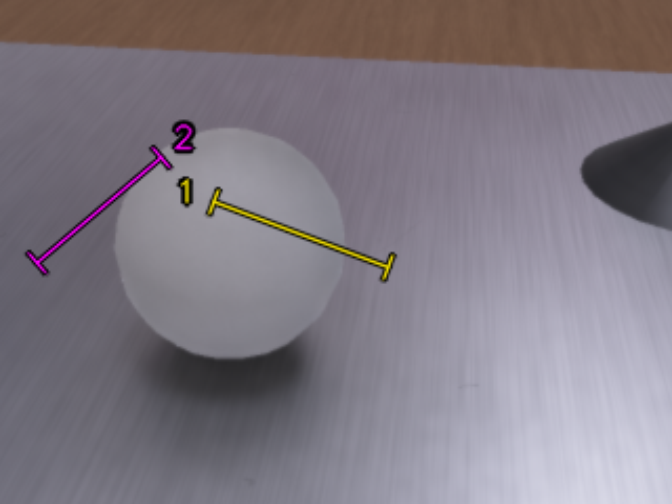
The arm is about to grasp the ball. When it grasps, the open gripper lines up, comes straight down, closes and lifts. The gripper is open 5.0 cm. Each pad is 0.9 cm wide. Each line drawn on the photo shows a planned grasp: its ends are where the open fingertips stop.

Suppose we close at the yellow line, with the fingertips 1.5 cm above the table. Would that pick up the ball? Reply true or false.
false
